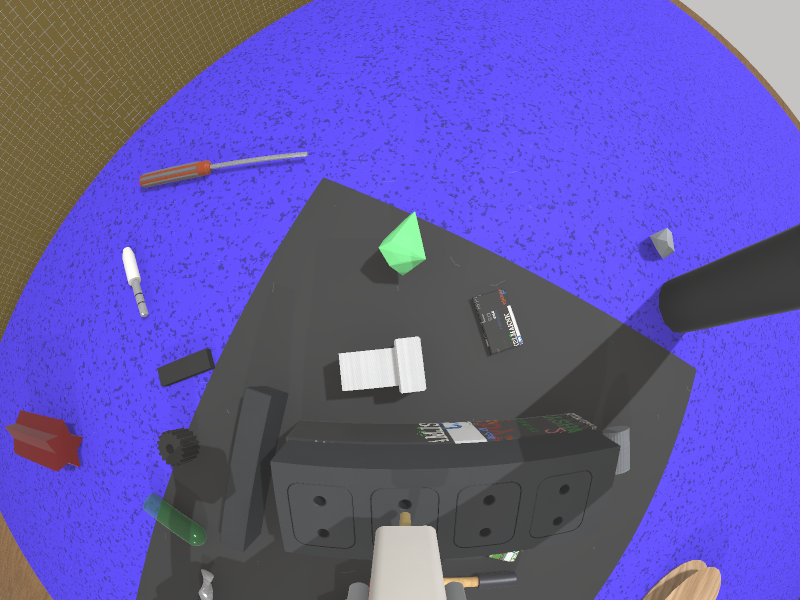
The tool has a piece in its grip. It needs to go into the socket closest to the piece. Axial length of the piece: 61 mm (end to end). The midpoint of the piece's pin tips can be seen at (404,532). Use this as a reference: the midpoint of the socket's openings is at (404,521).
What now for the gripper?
It's lined up and straight, so slide it straight in.
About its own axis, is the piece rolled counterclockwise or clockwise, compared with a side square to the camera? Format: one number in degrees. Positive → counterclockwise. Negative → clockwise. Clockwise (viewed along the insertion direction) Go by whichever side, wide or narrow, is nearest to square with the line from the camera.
-1
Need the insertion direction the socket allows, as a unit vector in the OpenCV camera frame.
[0.00, 0.02, 1.00]
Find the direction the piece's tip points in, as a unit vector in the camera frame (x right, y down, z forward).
[0.00, 0.01, 1.00]
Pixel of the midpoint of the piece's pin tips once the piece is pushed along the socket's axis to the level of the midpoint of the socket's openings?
(404,521)
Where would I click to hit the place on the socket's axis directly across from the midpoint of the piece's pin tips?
(405,531)
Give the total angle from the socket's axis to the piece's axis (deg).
0°
